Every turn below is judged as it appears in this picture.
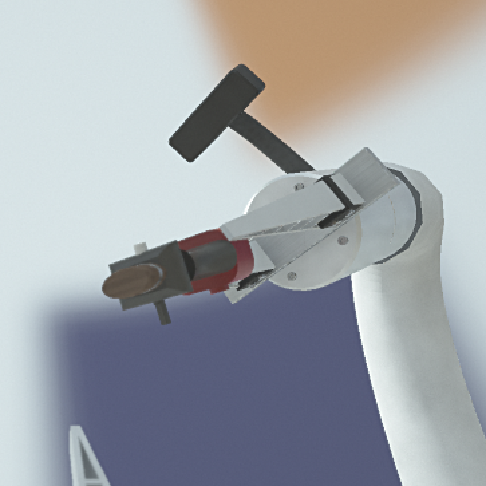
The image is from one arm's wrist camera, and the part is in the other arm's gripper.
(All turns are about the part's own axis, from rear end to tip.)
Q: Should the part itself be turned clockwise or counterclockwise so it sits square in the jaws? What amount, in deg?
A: counterclockwise, 20 deg
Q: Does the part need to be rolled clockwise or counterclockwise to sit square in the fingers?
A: counterclockwise
